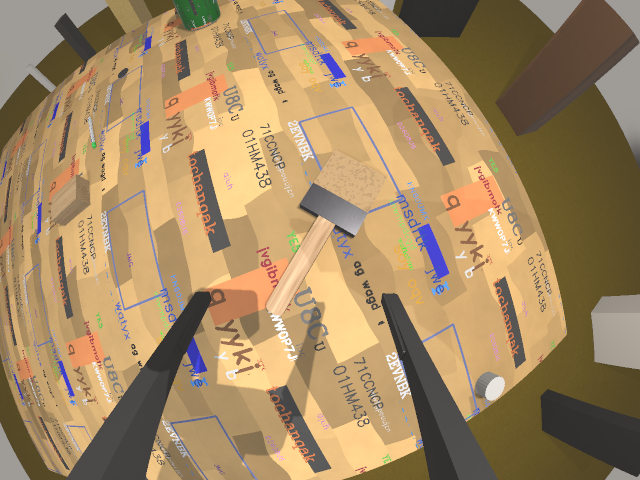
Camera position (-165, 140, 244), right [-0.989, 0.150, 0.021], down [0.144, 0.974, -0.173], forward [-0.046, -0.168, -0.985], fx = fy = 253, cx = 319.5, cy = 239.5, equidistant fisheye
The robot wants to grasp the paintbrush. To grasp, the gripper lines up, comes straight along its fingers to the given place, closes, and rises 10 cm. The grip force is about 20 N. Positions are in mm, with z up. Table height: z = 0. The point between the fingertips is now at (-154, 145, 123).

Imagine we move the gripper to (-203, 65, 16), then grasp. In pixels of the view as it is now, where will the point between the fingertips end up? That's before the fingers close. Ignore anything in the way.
(342, 199)

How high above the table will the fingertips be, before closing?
16 mm

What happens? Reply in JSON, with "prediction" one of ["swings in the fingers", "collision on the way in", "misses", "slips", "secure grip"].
{"prediction": "misses"}

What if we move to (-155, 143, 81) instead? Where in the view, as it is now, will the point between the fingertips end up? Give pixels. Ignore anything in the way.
(300, 291)

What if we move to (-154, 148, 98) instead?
(298, 301)

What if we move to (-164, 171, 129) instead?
(322, 350)

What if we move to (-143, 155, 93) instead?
(281, 314)

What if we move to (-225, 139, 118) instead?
(426, 263)

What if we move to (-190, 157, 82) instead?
(357, 303)

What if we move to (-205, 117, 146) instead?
(400, 214)

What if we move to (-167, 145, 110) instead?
(319, 293)
